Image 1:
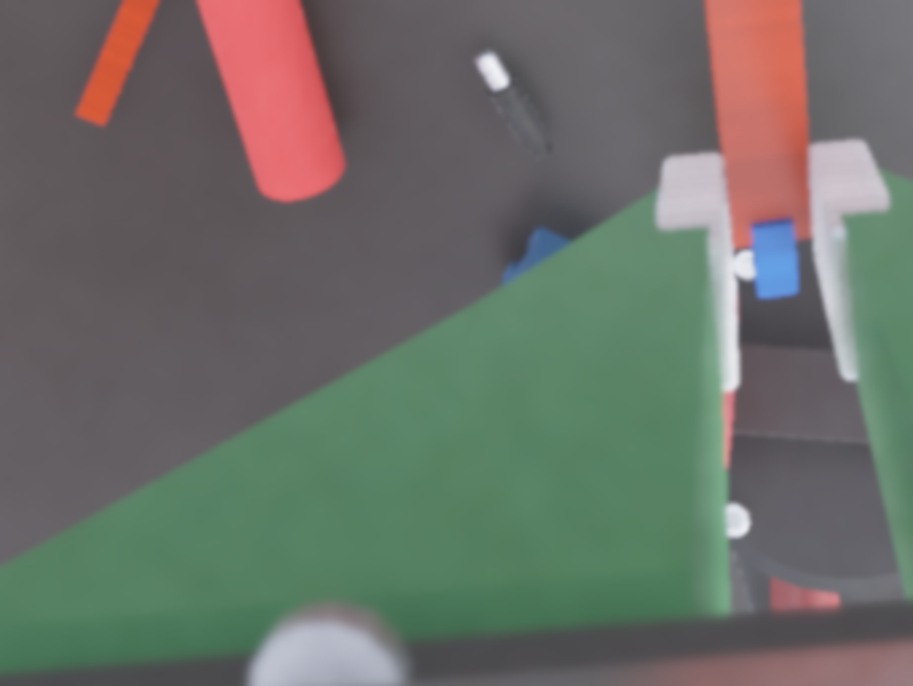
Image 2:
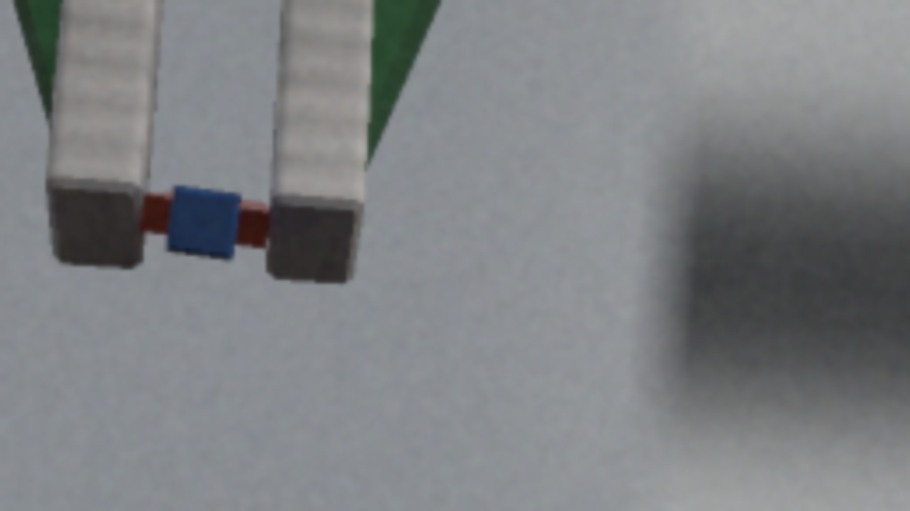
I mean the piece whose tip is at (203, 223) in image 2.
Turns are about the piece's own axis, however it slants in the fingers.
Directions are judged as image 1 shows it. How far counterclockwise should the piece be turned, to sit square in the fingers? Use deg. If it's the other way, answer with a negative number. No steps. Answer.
-4

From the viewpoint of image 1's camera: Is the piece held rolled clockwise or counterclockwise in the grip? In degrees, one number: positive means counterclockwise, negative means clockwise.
4
